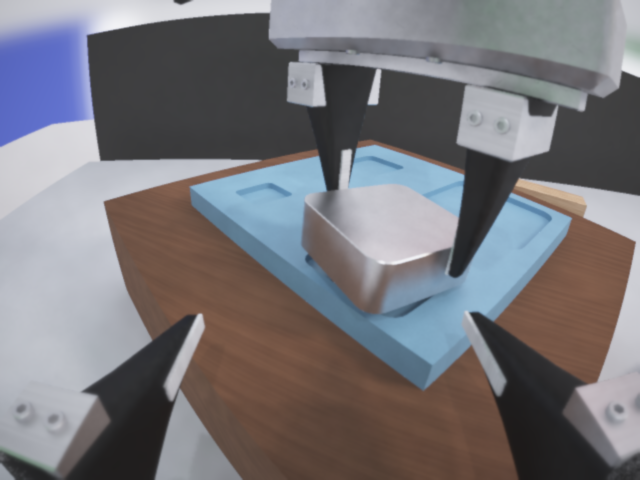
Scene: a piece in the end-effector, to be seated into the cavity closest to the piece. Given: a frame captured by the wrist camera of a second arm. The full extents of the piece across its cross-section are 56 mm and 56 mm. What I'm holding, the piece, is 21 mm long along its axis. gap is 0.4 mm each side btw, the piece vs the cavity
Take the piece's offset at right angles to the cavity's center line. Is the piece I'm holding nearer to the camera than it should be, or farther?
It's nearer than it should be.
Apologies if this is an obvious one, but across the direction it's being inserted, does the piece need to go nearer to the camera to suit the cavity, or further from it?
further
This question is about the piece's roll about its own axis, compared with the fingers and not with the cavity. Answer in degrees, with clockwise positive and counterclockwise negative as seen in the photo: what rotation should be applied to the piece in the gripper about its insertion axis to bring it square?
-11.2°
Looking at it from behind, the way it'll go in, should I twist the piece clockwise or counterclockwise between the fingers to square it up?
counterclockwise
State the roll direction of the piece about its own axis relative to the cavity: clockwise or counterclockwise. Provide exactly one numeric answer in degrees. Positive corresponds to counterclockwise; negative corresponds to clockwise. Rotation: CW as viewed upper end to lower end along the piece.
-11.3
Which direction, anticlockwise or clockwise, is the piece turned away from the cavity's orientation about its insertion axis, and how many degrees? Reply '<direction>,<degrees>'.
clockwise,11.3
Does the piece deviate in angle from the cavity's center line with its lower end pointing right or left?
left
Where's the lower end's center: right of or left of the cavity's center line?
left
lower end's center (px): (383, 259)
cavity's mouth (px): (386, 263)
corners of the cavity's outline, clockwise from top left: (297, 257), (381, 223), (470, 268), (393, 323)
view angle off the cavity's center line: 57.6 degrees
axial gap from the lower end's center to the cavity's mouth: 6.9 mm
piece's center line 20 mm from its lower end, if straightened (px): (389, 217)
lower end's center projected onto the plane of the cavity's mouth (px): (381, 273)
